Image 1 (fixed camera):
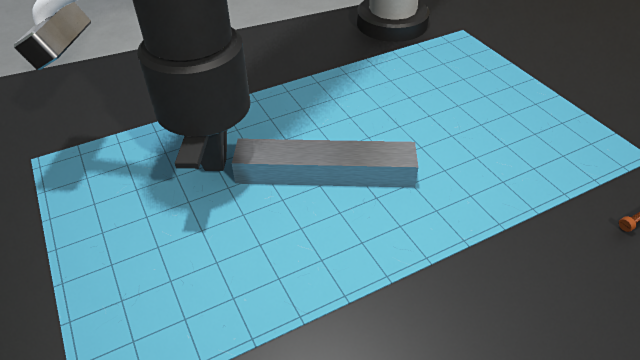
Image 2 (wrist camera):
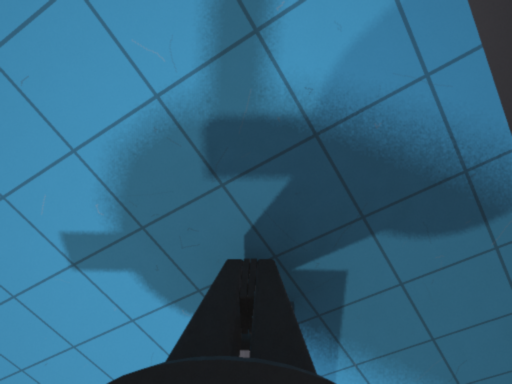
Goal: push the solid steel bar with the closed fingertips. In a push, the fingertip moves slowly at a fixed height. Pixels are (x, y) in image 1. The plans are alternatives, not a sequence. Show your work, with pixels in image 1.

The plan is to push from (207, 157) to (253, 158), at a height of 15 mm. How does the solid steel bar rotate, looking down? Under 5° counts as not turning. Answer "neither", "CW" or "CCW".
Center of mass: (325, 162)
The line of the push goes through the center of mass.
That leaves almost no lever to turn it.
Answer: neither

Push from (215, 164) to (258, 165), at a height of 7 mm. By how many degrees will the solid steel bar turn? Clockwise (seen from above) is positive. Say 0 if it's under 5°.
Center of mass: (325, 162)
The line of the push goes through the center of mass.
That leaves almost no lever to turn it.
Answer: 0
